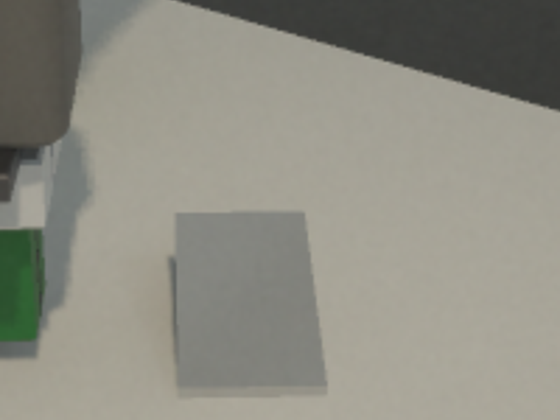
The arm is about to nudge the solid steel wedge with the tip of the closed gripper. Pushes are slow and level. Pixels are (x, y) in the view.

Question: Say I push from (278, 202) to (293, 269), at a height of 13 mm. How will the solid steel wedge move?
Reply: It slides, and turns clockwise by about 20° (seen from above).
